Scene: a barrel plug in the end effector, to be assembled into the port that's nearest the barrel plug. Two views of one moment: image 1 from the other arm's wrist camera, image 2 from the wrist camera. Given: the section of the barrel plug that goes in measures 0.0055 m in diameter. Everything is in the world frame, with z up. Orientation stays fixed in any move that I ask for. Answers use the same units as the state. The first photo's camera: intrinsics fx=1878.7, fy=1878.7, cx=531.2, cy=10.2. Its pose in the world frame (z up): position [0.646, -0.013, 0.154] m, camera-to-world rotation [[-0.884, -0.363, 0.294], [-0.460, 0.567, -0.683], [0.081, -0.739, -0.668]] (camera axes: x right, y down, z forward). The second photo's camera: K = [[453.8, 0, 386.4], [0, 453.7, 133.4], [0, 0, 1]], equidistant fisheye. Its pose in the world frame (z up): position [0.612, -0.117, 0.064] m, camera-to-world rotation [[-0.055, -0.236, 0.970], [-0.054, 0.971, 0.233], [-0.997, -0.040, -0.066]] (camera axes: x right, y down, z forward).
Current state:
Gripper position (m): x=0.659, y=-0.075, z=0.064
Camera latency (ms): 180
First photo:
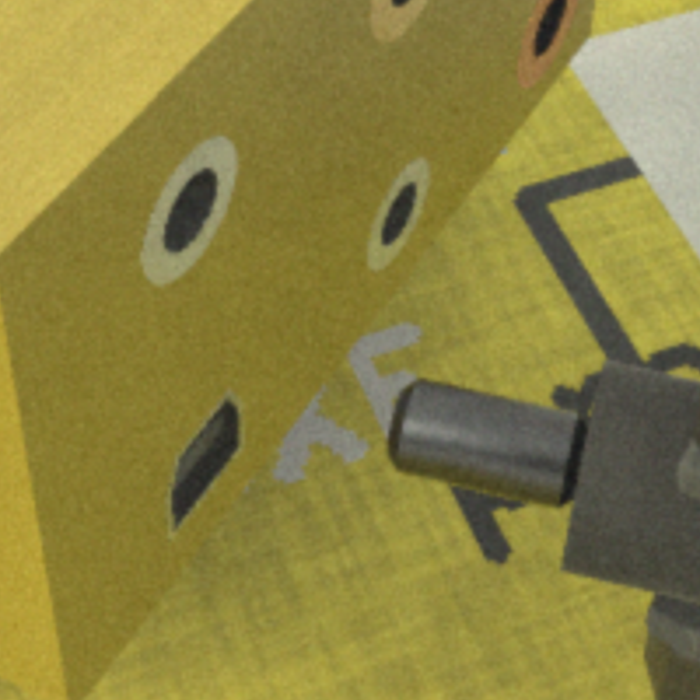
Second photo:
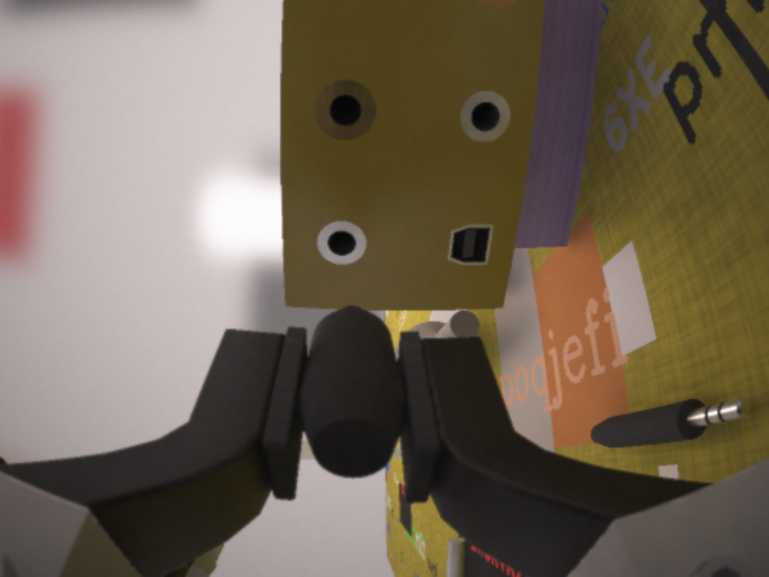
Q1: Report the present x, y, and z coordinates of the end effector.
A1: x=0.659, y=-0.075, z=0.064
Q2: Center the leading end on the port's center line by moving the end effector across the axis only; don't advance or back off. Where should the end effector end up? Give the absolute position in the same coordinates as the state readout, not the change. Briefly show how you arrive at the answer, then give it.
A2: Now at x=0.659, y=-0.075, z=0.064
Move by x=0.000, y=-0.005, z=0.002
x: 0.659 + 0.000 = 0.659
y: -0.075 - 0.005 = -0.080
z: 0.064 + 0.002 = 0.066
Answer: x=0.659, y=-0.080, z=0.066
